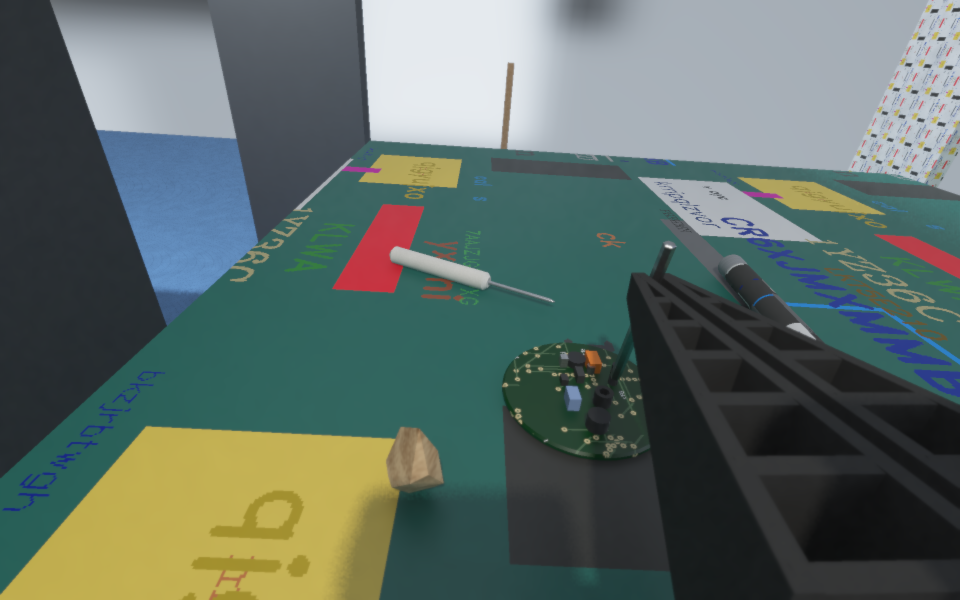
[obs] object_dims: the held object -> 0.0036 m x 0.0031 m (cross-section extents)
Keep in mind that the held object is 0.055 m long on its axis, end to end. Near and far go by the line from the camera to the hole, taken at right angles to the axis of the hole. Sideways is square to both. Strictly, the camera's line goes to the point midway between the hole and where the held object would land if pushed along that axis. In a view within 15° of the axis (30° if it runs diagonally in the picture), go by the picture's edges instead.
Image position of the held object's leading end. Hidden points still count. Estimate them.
(614, 377)
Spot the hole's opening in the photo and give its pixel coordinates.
(604, 391)
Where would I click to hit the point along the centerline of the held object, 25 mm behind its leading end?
(636, 325)
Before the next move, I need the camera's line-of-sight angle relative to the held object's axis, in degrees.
44
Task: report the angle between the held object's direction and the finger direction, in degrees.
77
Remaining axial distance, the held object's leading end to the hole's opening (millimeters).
7.6 mm
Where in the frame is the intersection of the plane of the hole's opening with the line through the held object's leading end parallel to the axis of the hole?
(610, 393)
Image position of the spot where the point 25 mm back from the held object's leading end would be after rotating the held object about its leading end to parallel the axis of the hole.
(631, 317)
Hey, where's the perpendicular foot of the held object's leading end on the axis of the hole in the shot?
(608, 375)
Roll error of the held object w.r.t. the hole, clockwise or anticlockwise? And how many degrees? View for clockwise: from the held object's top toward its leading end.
Hard to tell from this view: probably between 14° clockwise and 23° anticlockwise. A closer look or another angle would help.
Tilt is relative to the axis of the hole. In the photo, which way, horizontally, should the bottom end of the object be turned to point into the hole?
Right
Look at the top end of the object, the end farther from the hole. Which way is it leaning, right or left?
Right
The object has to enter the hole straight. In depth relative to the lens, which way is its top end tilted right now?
Toward the lens
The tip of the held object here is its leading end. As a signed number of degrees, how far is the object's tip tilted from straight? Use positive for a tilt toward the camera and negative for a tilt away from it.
-9°
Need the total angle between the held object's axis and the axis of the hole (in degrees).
10
